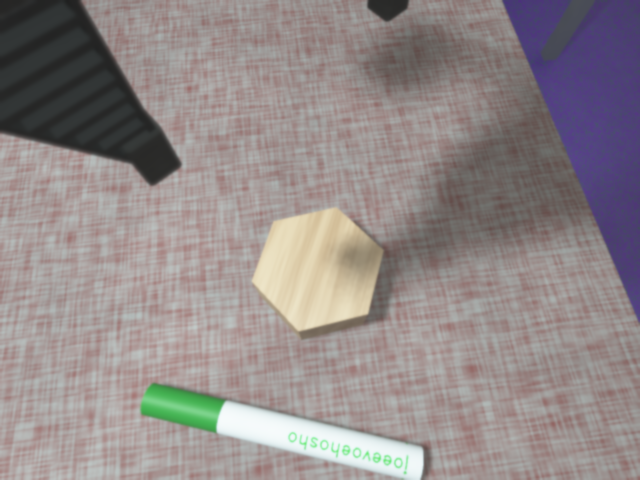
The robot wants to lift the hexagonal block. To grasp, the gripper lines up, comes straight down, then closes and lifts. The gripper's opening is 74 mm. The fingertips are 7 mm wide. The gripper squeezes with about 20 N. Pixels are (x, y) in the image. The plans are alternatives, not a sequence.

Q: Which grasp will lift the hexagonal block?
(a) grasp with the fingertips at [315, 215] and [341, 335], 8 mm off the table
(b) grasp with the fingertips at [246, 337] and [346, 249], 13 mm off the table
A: (a)

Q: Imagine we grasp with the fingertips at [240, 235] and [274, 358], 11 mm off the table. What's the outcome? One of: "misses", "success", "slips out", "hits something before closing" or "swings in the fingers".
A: slips out

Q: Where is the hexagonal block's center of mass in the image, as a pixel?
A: [318, 273]

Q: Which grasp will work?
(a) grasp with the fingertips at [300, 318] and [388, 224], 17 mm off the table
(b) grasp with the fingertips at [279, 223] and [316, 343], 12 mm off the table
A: (b)

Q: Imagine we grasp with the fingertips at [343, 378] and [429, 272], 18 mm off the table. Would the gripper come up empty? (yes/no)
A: yes

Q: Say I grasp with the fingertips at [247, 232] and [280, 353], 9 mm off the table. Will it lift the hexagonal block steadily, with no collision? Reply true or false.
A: false

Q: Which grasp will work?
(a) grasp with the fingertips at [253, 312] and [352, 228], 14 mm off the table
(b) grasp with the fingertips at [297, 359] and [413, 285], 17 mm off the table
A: (a)

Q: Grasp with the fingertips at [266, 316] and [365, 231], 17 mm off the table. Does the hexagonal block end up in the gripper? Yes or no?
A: Yes

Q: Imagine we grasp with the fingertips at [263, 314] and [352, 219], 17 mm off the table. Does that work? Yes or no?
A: Yes

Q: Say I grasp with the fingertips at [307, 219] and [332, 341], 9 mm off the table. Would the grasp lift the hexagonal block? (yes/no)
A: yes
